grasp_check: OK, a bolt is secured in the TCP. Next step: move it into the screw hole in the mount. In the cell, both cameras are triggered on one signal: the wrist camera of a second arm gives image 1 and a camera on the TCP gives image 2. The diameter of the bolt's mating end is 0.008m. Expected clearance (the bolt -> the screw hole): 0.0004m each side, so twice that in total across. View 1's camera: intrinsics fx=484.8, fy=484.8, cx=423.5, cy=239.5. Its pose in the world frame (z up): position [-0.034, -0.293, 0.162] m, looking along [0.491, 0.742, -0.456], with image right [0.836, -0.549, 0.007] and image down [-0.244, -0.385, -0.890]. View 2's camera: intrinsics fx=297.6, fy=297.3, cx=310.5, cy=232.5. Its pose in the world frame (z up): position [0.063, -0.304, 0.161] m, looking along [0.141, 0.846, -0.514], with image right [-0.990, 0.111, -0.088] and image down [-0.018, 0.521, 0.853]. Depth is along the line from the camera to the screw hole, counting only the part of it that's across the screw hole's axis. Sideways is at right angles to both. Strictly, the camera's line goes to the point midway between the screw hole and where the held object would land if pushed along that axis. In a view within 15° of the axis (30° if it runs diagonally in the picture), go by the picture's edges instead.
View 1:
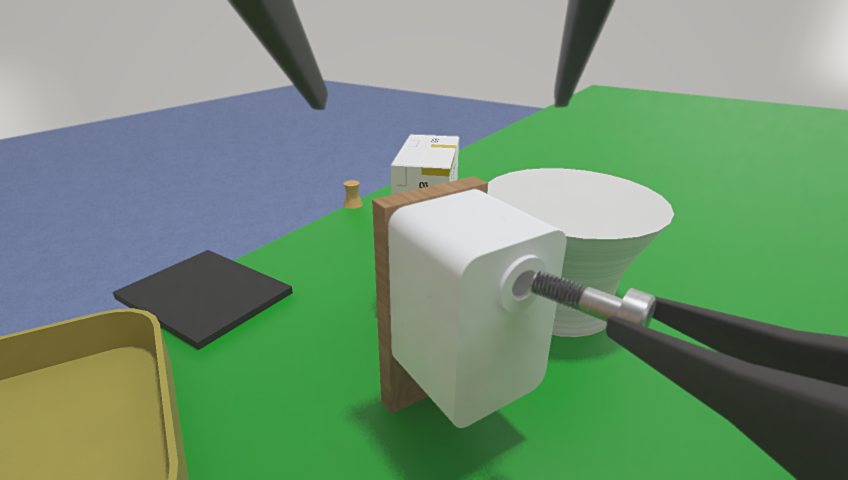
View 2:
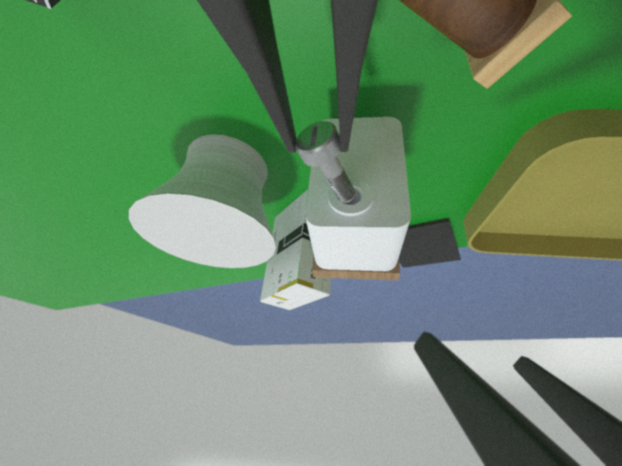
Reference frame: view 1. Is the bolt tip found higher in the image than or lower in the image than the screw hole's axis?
Higher
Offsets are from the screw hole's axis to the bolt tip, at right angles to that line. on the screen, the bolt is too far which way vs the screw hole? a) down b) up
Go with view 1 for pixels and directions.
b
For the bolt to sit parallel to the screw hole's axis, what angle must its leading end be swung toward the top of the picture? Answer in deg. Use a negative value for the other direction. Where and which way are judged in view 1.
11
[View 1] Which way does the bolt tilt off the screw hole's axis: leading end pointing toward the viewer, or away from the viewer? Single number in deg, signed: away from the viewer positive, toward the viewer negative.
-15
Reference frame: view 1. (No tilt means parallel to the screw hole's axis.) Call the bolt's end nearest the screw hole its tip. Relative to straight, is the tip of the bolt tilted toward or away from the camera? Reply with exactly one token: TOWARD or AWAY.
TOWARD
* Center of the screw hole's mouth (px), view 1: [524, 285]
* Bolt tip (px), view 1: [535, 281]
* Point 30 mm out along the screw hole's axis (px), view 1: [602, 335]
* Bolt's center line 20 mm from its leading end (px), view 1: [599, 304]
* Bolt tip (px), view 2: [346, 195]
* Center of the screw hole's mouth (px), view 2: [350, 195]
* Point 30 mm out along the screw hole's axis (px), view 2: [351, 140]
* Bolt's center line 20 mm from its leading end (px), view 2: [328, 162]
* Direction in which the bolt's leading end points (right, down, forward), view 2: [0.42, 0.51, 0.75]
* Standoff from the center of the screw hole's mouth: 3 mm
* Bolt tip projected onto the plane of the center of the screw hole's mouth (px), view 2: [347, 199]
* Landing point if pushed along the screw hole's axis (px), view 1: [528, 276]
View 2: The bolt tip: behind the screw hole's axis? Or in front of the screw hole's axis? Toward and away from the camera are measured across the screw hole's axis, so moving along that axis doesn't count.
In front
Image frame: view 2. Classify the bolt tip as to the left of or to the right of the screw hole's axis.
Left
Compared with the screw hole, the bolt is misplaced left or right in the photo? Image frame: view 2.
Left
